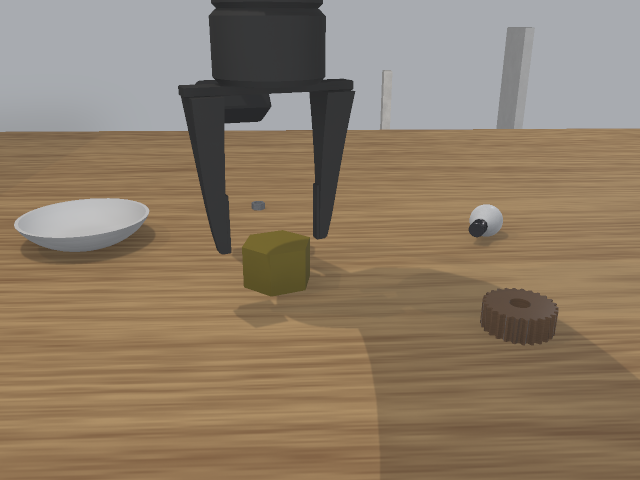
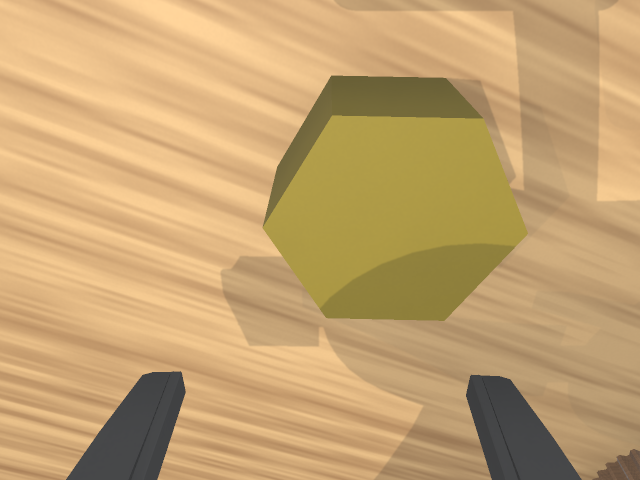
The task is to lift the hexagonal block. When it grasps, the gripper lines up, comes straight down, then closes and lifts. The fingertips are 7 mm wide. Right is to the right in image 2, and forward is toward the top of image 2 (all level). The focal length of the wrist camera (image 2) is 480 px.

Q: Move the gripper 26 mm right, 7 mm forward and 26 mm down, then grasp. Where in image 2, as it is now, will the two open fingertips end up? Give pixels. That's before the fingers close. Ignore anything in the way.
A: (308, 285) and (550, 287)

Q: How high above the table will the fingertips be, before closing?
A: 18 mm

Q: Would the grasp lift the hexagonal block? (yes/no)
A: no

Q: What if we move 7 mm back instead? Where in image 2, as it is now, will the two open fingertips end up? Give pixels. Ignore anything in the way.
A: (189, 403) and (462, 406)

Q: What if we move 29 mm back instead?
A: (201, 462) and (448, 465)
